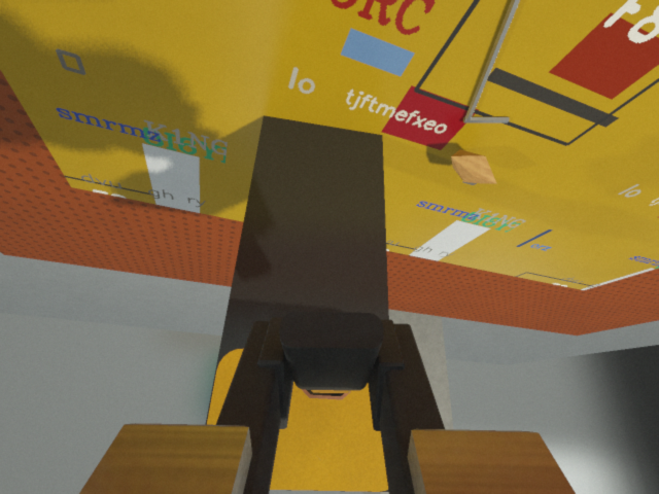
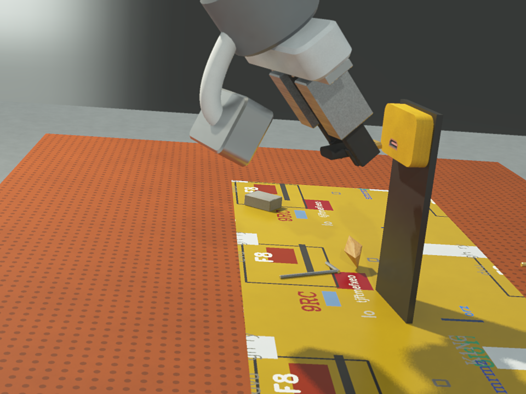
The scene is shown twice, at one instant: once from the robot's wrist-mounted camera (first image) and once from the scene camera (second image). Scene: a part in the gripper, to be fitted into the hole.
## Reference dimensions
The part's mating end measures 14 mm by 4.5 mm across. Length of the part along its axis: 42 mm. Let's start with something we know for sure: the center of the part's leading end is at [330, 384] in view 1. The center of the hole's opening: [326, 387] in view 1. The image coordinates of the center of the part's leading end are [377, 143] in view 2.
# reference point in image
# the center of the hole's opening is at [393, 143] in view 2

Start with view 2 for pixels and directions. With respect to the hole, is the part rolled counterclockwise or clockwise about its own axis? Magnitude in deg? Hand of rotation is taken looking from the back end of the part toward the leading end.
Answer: Counterclockwise, 1°

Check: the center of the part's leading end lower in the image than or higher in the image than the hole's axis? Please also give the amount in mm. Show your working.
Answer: Leading end at [377, 143], hole at [393, 143]
Gap along the axis ≈ 13.0 mm
Pushed straight in, it lands at [393, 144]
Its miss has a component of 0.2 px down in the image
Scale that way ≈ 1.35 px/mm
Offset = 0.2 / 1.35 = 0.1 mm
Answer: Lower, 0.1 mm

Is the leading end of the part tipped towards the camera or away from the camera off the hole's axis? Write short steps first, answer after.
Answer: If it were straight, the part would be seen about 68° from end-on
It's seen about 61° from end-on
Its back end leans 68 - 61 = 7° towards the camera, so its leading end points away from the camera
Answer: Away

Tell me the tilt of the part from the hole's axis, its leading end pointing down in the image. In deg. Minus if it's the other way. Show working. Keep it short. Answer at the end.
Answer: Leading end at [377, 143]
30 mm back along its center line: [341, 150]
If it were straight, that would be at [338, 142]
The difference has a component of 8.0 px down in the image
At about 1.38 px/mm, that's 8.0 / 1.38 = 5.8 mm
Its back end leans asin(5.8 / 30) = 11° that way, so its leading end points up in the image
Answer: -11

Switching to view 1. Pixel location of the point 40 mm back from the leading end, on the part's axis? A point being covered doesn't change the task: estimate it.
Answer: [331, 334]

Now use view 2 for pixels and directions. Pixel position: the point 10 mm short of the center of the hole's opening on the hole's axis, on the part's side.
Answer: [380, 143]

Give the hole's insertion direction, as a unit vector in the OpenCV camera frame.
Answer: [0.97, 0.01, 0.24]

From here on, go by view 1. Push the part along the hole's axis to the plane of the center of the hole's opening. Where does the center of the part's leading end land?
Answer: [323, 387]

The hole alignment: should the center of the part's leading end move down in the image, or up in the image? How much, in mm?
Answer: 0.0 mm

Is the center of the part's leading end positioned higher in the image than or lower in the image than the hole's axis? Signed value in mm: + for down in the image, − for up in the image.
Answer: 0.0
